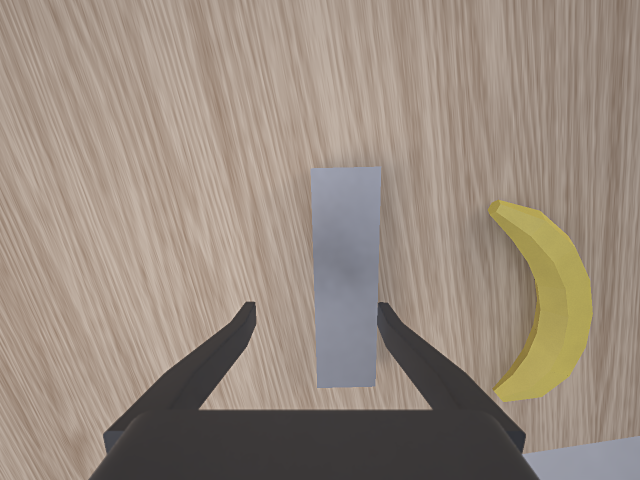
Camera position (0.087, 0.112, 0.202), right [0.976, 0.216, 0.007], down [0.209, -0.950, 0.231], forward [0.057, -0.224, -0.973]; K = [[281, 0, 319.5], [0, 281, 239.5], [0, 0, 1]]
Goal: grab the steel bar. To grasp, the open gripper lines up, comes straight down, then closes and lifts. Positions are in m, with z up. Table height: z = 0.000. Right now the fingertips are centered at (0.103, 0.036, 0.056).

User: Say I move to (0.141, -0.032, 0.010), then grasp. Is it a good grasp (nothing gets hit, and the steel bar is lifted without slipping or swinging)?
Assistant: No

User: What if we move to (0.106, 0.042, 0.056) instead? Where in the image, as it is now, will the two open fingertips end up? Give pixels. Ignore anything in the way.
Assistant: (262, 304) and (384, 305)

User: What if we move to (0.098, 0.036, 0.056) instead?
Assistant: (247, 311) and (368, 312)

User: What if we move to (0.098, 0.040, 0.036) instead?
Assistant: (256, 290) and (364, 290)
